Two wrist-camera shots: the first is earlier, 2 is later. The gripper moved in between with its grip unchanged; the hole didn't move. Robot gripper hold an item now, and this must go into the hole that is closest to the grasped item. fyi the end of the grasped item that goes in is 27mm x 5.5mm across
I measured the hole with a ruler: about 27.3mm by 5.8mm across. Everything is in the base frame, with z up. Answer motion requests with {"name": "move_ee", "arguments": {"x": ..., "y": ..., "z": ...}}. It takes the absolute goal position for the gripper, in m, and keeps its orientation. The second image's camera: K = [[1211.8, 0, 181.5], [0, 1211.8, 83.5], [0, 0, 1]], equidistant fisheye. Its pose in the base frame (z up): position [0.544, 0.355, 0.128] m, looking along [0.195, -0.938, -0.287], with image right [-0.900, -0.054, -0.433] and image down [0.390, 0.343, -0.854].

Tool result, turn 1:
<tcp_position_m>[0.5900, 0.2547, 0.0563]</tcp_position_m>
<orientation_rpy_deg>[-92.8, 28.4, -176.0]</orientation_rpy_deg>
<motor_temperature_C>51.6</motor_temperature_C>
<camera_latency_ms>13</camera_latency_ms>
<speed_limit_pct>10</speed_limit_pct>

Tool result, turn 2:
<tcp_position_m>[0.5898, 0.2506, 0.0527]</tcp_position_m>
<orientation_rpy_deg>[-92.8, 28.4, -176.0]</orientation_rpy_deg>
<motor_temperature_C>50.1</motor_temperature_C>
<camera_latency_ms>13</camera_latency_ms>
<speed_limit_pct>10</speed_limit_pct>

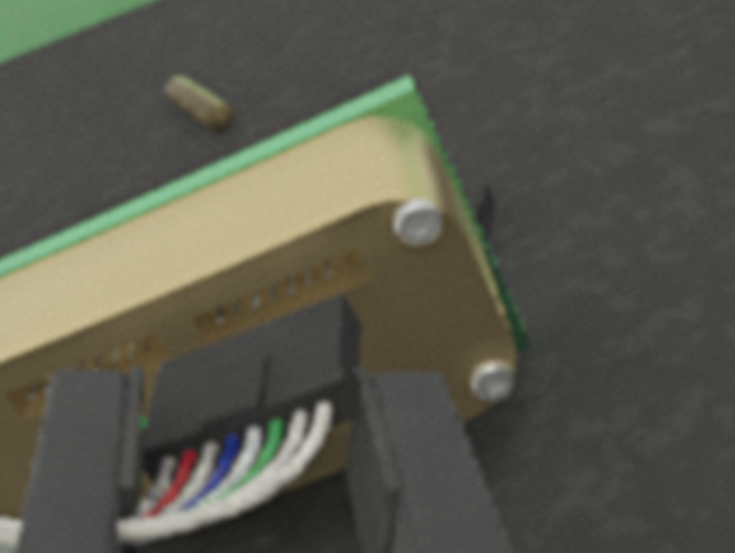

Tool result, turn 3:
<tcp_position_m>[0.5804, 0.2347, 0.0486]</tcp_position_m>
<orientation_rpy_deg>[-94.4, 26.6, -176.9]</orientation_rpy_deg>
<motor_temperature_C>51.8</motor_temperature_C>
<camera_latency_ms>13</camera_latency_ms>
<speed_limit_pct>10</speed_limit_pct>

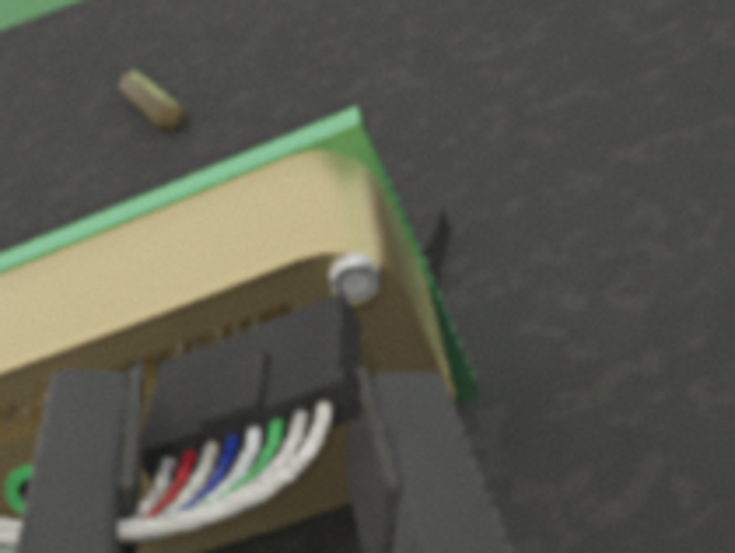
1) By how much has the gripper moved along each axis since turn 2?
[-0.0094, -0.0159, -0.0041]
